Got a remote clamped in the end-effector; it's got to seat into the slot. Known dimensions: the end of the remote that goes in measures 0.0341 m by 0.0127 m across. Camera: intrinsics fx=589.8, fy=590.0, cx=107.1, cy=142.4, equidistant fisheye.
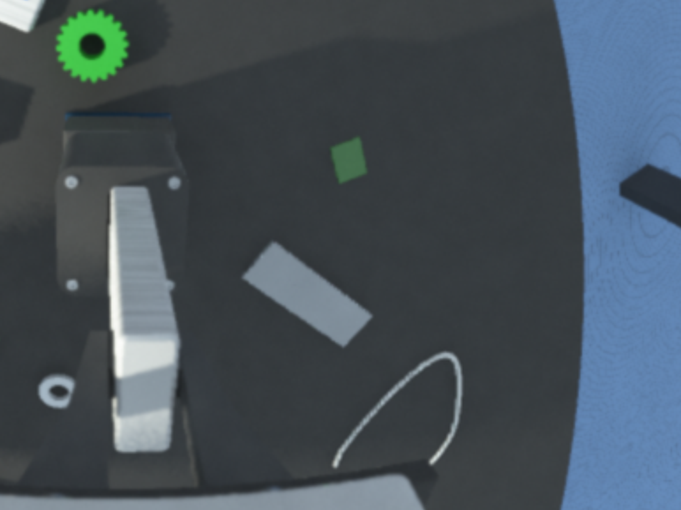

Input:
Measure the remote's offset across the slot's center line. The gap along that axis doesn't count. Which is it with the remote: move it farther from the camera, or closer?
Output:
Move it farther from the camera, 2 mm.
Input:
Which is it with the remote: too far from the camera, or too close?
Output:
Too close to the camera, 2 mm.
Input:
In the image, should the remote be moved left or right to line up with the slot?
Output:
Left
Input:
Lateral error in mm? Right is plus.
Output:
1 mm
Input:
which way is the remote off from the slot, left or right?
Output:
right
